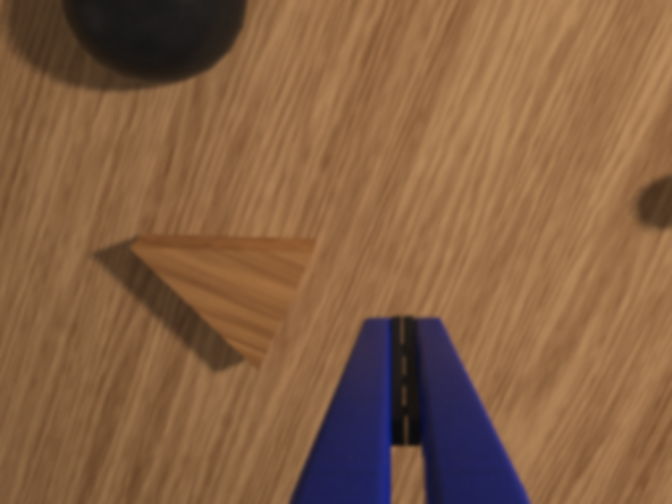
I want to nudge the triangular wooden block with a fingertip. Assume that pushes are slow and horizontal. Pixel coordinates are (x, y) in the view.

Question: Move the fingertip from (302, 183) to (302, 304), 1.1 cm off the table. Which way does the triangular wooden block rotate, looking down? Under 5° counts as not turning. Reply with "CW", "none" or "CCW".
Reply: CW
